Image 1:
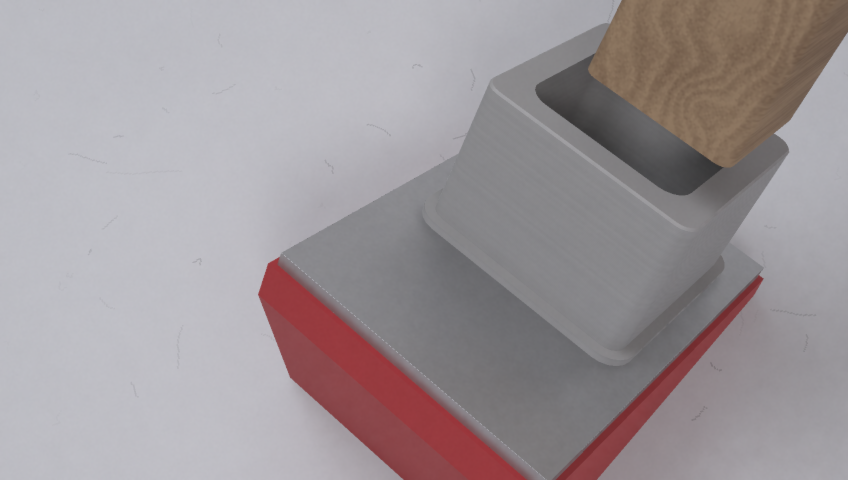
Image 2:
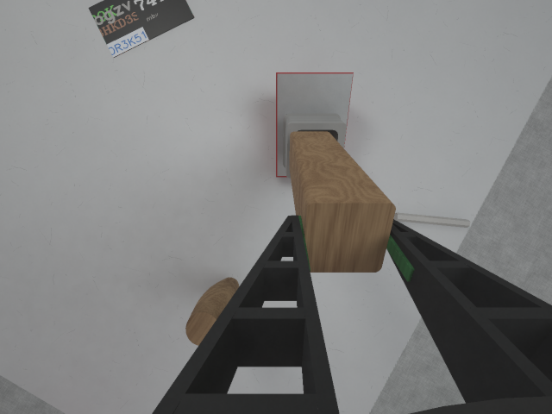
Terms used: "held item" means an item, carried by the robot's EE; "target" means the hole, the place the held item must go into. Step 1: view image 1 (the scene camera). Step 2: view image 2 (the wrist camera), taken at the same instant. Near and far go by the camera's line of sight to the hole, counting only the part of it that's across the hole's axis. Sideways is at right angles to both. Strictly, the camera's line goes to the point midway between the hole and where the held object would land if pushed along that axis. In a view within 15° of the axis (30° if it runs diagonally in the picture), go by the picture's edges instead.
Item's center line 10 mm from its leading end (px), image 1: (721, 42)
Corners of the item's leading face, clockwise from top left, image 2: (290, 131), (330, 131), (327, 170), (289, 170)
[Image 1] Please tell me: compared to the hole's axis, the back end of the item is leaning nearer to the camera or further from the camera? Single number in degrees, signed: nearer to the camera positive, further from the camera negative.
0.0
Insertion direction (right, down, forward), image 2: [0.00, -0.46, 0.89]
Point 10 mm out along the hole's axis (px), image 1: (672, 68)
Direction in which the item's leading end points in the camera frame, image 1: [-0.31, 0.71, 0.64]
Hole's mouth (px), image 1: (646, 115)
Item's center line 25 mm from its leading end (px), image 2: (313, 162)
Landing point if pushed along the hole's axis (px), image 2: (307, 148)
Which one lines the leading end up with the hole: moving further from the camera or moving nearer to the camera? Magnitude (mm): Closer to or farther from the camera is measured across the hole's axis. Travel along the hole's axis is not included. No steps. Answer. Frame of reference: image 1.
4 mm further
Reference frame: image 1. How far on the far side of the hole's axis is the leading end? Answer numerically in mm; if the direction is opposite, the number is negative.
-4
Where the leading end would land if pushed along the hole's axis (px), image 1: (665, 139)
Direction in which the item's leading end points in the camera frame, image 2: [0.00, -0.46, 0.89]
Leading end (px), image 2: (309, 151)
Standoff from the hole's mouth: 10 mm
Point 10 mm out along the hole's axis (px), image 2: (317, 155)
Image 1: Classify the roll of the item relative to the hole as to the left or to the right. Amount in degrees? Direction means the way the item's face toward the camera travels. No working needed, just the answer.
0.0 degrees
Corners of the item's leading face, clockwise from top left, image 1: (582, 69), (662, 26), (795, 116), (726, 171)
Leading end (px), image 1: (692, 93)
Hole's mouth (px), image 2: (315, 151)
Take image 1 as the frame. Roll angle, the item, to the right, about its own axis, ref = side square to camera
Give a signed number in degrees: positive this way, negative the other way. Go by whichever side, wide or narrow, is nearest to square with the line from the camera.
-13.4
